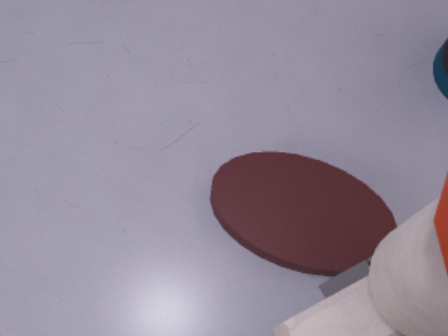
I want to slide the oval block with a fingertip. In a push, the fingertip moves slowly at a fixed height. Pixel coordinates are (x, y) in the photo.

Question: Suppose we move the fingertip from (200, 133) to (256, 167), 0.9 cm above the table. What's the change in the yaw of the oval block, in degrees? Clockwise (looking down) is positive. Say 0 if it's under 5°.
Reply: 0
